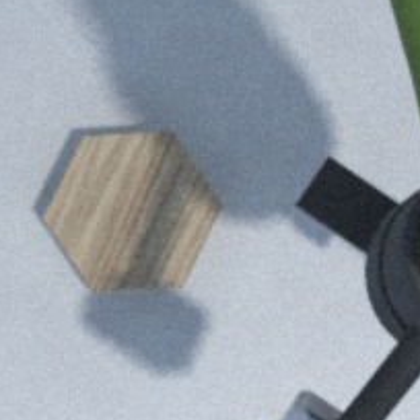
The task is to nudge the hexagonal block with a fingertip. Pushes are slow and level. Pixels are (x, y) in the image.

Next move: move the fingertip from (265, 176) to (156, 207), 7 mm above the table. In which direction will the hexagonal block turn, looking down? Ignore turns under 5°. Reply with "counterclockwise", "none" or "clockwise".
none
